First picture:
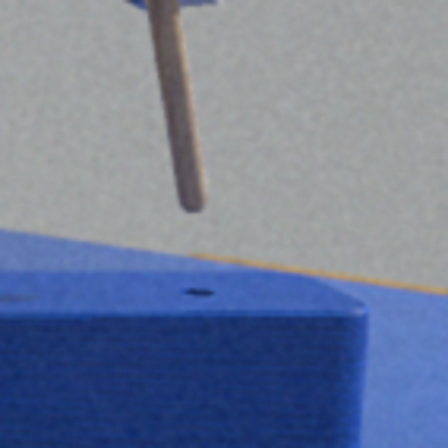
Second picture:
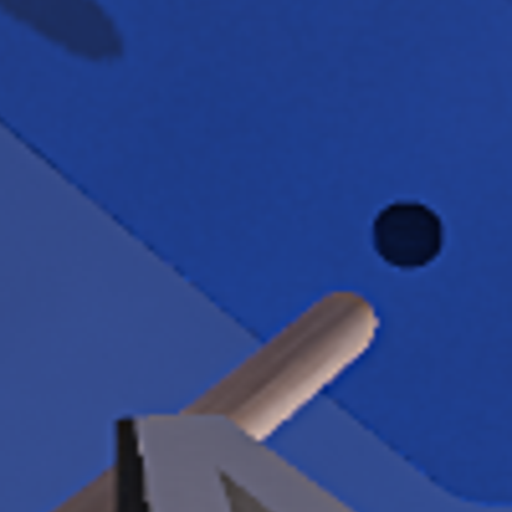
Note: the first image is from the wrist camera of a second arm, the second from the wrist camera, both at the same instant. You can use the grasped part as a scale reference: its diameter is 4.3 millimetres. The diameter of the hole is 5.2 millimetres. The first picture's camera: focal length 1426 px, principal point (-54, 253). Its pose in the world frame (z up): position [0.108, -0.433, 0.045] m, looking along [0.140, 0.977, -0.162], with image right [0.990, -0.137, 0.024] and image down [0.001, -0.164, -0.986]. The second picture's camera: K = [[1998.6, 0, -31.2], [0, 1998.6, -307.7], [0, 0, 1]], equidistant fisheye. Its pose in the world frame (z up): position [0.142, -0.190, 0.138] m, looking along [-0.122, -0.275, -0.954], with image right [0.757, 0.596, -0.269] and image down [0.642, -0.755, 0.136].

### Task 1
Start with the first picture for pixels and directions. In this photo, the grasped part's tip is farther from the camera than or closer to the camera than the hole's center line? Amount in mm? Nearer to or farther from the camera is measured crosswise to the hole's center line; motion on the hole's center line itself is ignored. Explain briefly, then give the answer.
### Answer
The first picture: tip at (195, 211), hole at (198, 292)
The second picture: tip at (356, 311), hole at (407, 235)
Let g be the gap along the axis, d the offset away from the first picture's camera, and s the offset to the right in the first picture
s ≈ -1.0 mm
In the first picture it looks 11.5 mm out along the axis: 0.98 g + 0.18 d = 11.5
In the second picture it looks -2.4 mm across the axis (right is positive): 0.78 d + 0.62 s = -2.4
Solving: g = 12.2 mm, d = -2.3 mm
=> closer, 2.3 mm
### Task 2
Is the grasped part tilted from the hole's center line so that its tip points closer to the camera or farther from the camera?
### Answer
farther
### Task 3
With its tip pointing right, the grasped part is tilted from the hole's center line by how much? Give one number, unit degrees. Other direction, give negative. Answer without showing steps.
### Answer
+11
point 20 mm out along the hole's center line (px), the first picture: (205, 155)
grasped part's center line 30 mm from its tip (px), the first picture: (163, 11)
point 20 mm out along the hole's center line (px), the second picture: (385, 362)
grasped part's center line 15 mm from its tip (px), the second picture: (243, 407)
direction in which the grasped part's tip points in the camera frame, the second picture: [0.60, -0.13, 0.79]
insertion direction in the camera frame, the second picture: [0.27, -0.14, 0.95]
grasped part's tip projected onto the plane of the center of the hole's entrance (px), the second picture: (372, 239)
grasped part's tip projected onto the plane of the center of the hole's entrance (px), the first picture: (191, 294)
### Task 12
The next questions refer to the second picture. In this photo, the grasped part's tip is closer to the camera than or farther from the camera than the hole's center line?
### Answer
farther
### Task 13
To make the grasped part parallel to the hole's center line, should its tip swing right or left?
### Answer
left
